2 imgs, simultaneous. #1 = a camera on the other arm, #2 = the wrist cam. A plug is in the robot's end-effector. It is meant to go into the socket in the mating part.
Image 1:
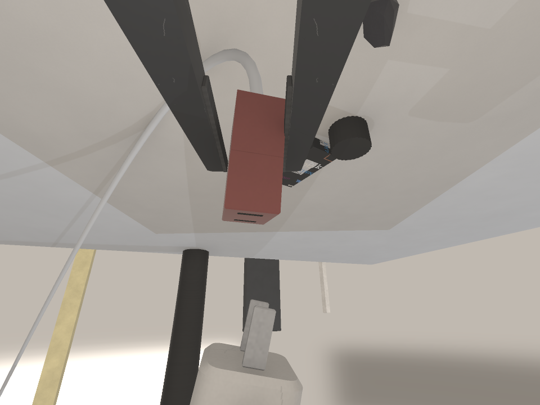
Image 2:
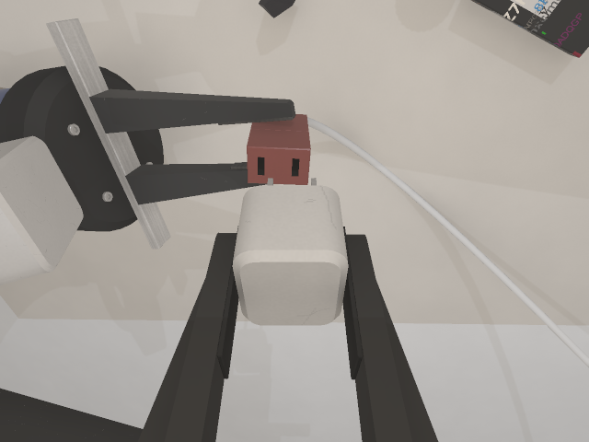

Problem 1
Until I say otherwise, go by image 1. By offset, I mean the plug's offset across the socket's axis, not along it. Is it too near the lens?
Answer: No
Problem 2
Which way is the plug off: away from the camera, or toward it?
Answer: away
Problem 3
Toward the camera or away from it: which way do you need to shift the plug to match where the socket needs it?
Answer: Toward
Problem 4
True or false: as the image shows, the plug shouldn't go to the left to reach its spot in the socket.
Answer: False
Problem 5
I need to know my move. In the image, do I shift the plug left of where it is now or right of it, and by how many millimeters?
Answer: Left of it, 6.7 mm
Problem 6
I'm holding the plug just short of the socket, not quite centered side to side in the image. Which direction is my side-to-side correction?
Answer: Leftward.
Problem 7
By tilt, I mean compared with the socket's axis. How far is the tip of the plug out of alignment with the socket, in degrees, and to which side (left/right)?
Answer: 8 degrees, right
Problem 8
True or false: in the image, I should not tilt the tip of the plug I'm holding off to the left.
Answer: False
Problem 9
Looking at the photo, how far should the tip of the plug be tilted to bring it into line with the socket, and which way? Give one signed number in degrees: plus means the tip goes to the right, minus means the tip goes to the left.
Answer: -8°
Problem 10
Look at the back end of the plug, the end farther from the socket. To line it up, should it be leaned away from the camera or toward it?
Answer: Away
